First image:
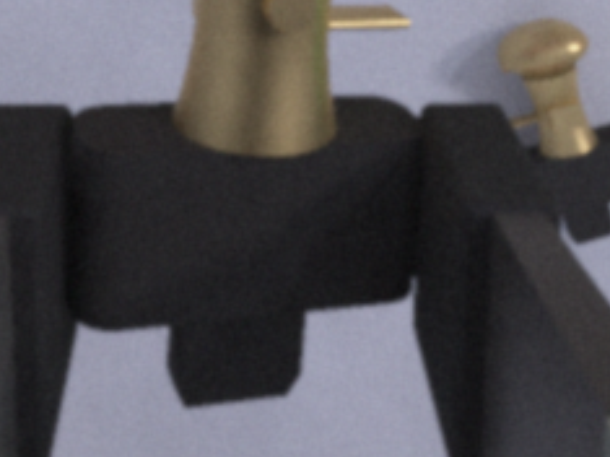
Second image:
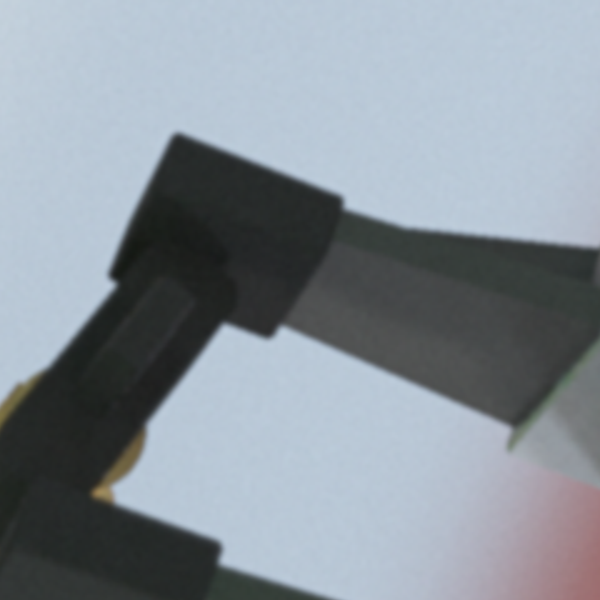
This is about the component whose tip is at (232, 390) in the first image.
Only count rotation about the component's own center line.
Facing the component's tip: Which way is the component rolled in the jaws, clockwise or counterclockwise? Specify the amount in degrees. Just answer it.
Clockwise, 16.2°

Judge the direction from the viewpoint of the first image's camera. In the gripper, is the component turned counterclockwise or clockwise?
Counterclockwise

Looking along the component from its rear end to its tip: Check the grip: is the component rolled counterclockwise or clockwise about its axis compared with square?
Counterclockwise

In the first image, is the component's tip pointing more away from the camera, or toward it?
Away
